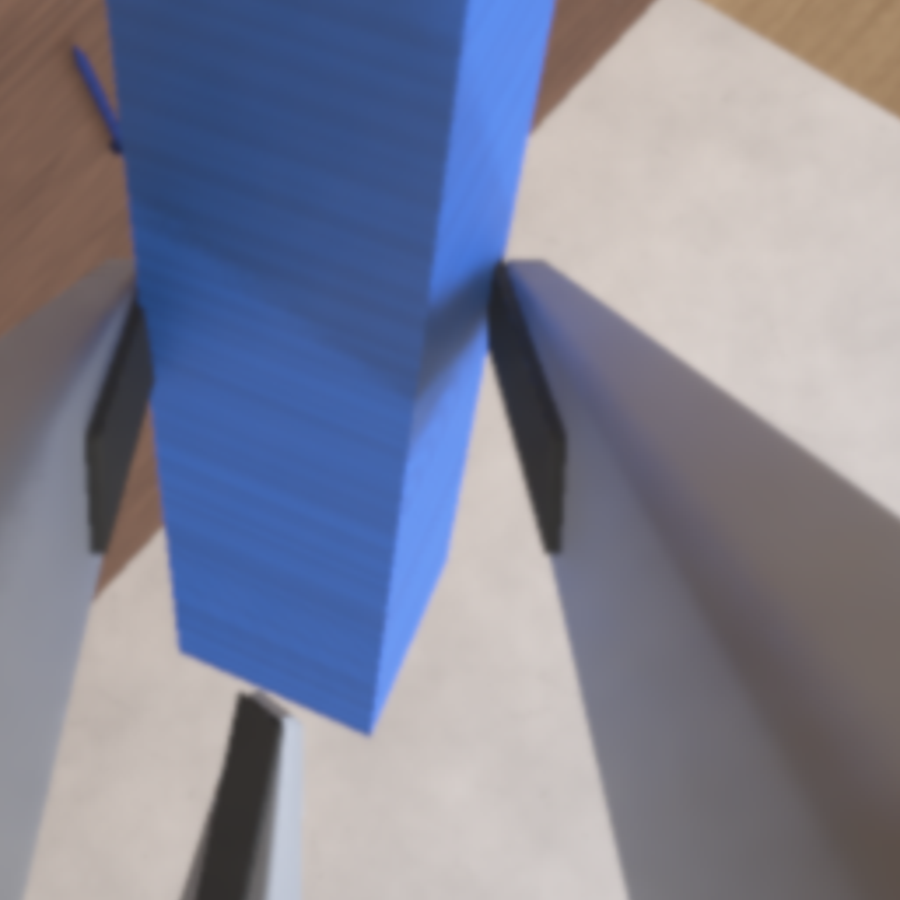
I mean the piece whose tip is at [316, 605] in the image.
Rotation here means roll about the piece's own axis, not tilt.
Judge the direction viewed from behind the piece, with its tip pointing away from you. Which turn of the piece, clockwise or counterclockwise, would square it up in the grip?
counterclockwise
